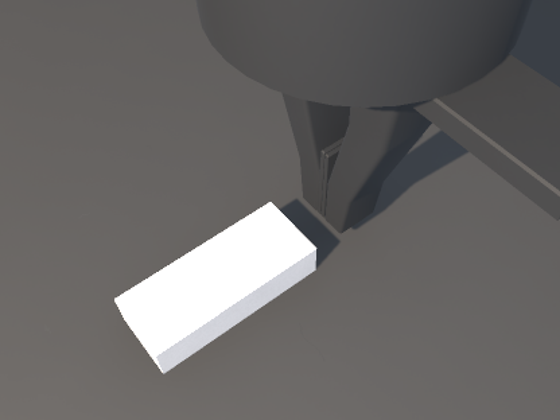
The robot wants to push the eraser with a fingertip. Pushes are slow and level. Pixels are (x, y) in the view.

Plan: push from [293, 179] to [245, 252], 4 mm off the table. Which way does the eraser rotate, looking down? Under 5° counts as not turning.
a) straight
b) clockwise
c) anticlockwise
a

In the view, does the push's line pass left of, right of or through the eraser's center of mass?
Through it
